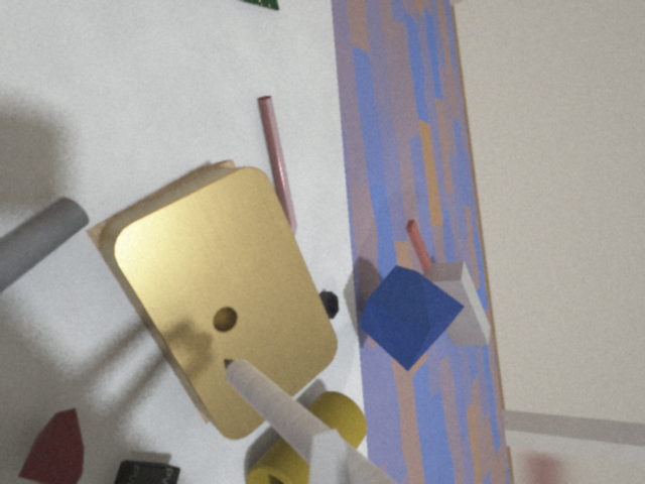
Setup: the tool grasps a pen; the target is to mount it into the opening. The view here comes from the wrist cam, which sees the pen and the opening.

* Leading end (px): (224, 360)
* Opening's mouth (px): (225, 319)
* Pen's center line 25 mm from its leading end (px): (254, 386)

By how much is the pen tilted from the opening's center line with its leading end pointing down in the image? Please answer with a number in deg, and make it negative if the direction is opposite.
0.8

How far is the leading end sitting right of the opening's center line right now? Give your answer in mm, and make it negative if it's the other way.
-10.0

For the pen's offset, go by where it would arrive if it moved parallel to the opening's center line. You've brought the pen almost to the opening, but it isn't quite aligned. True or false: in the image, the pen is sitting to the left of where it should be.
True
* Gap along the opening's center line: 21.2 mm
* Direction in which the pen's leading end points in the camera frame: [-0.55, -0.09, 0.83]

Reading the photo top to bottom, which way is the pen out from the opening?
Toward the bottom

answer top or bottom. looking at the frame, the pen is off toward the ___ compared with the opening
bottom

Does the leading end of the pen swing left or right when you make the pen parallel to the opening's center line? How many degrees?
3.4° left

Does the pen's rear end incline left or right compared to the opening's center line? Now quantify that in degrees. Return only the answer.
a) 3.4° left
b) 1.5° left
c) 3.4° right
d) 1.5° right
a
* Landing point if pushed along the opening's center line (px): (202, 342)
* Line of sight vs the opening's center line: 28.7°
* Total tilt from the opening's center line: 3.5°
